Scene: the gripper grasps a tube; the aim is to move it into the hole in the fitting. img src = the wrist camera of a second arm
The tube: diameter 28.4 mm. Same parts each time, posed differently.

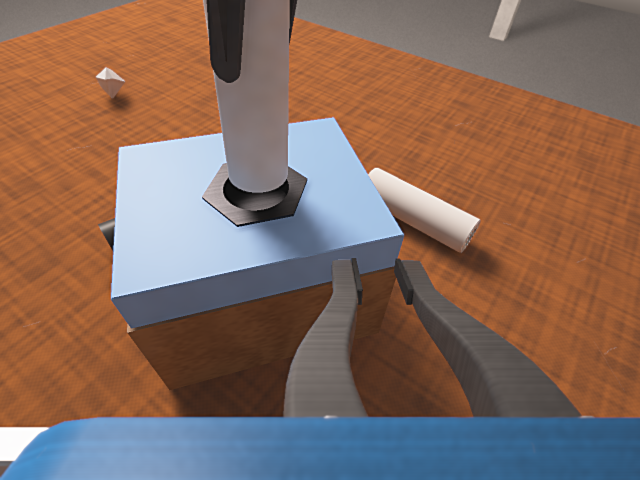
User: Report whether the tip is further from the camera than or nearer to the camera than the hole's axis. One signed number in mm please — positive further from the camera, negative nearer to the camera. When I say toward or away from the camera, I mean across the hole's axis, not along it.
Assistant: -1.6

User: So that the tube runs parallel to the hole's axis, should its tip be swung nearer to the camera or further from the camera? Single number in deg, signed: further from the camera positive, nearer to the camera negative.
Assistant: -1

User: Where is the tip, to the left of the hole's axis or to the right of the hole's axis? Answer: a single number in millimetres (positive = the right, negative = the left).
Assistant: +1.9

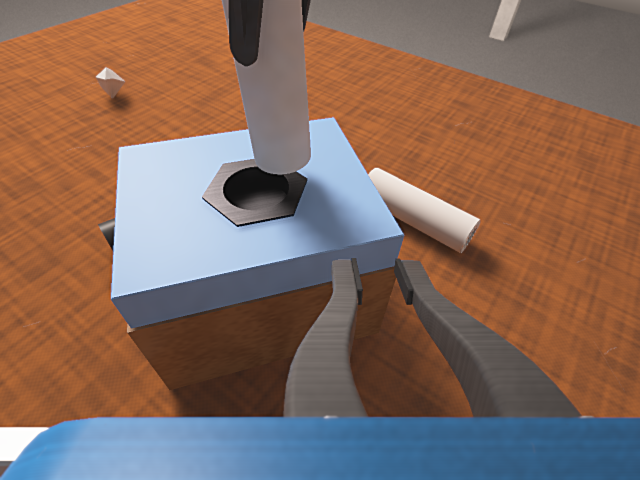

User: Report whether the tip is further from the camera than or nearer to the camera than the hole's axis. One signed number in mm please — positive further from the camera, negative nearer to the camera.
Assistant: +9.3

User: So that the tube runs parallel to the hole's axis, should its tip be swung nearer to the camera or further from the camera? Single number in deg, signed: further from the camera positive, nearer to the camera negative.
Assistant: -1

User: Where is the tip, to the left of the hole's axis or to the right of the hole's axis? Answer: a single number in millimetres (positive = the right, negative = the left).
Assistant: +14.6

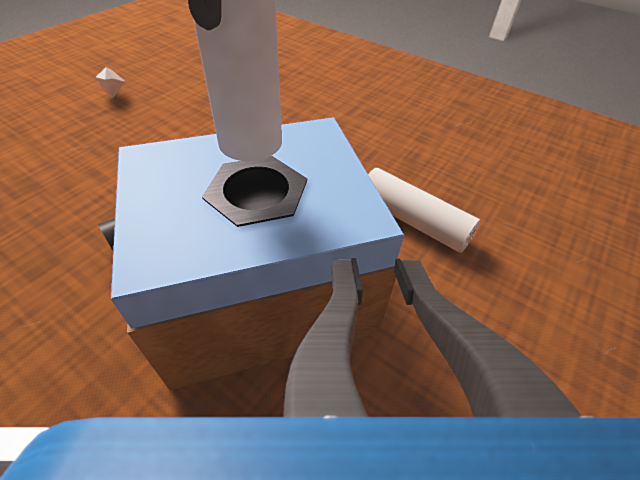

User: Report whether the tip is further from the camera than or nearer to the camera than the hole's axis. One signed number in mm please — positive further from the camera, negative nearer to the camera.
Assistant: 0.0

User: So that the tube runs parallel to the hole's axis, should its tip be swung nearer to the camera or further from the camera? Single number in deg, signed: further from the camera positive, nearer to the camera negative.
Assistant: 0

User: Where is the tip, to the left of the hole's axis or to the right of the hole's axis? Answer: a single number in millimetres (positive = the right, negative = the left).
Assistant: 0.0

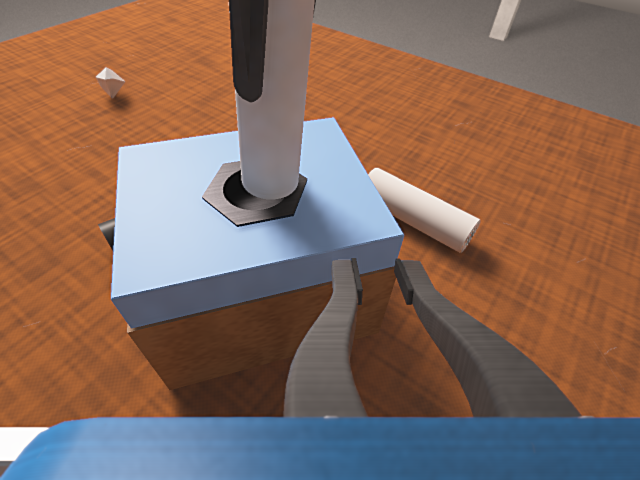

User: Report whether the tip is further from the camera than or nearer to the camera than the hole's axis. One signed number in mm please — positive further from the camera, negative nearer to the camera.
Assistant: +2.4

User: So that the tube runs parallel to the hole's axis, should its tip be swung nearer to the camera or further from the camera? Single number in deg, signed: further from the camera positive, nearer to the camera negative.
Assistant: -5

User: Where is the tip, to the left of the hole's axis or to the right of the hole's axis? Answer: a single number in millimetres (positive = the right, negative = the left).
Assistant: +7.4

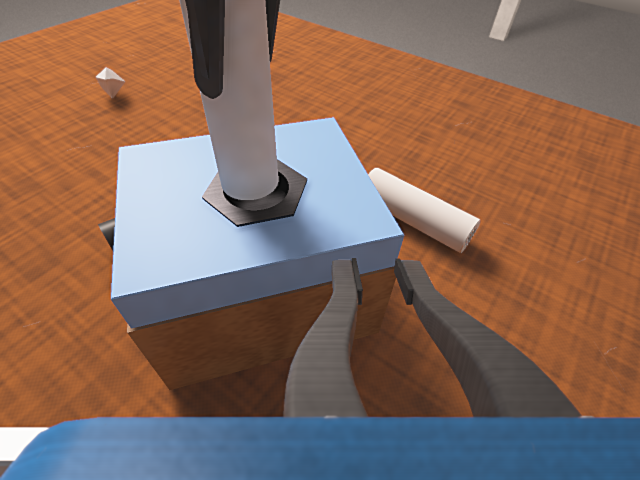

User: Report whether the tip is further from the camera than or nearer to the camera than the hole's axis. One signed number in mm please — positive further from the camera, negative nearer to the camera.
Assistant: +2.1

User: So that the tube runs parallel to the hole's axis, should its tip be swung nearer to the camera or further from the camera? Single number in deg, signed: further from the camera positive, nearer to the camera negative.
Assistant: -1

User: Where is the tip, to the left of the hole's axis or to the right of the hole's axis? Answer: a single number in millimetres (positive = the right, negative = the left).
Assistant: -2.6

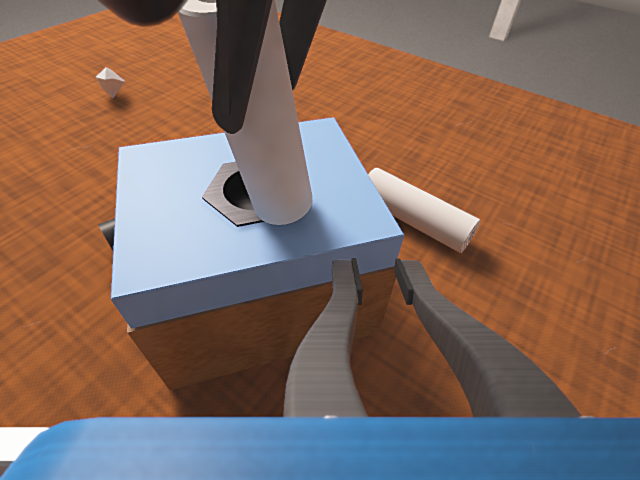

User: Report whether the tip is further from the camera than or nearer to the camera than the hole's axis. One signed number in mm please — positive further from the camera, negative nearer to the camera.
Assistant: -14.5

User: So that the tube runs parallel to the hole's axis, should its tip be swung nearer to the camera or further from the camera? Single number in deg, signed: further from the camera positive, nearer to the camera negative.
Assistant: -4

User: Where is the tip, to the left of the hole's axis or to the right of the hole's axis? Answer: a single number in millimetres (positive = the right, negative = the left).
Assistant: +12.5

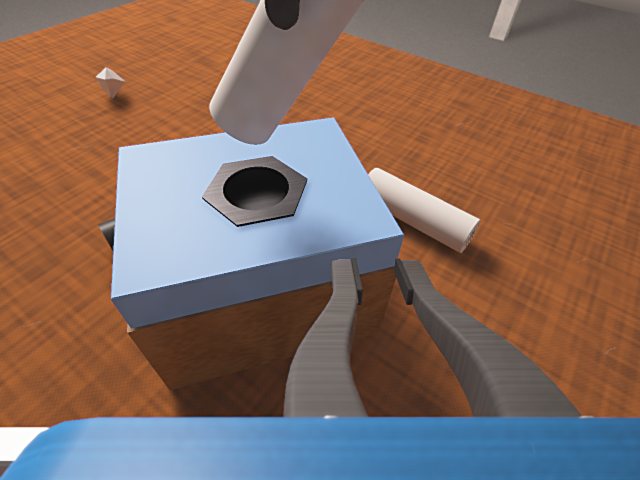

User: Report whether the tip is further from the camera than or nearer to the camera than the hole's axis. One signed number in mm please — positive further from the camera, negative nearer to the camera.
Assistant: +2.6

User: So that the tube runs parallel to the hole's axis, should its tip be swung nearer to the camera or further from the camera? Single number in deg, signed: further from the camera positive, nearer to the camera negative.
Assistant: -10

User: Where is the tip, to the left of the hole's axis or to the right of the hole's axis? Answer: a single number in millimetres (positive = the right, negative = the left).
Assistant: -2.7

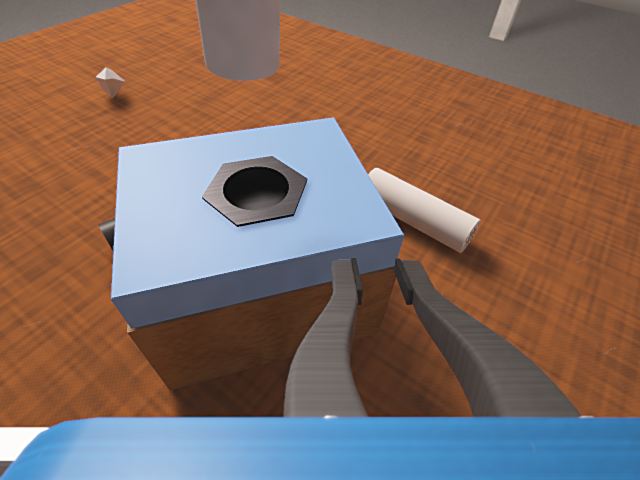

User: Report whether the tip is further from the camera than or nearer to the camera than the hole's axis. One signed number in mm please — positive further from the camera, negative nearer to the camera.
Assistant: +2.6

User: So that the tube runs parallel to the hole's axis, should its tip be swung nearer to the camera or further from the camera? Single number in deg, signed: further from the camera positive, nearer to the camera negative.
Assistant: -2

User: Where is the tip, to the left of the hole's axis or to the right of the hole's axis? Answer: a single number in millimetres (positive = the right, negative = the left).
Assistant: +0.7
